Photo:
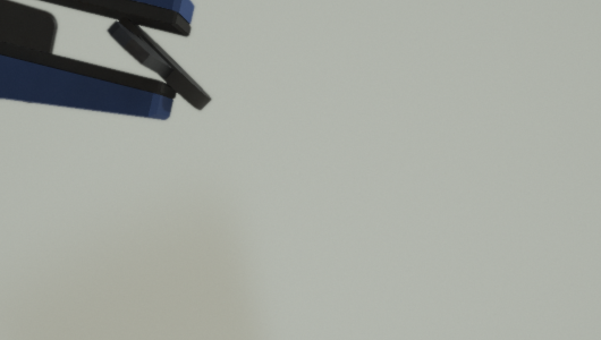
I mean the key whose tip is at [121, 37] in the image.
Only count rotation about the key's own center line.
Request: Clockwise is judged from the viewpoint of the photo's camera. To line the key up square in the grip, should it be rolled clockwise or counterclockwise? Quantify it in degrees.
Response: counterclockwise, 31 degrees

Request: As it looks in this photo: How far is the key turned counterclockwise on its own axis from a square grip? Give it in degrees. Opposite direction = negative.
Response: -31

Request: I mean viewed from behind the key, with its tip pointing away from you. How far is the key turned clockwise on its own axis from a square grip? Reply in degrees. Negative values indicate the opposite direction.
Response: -31
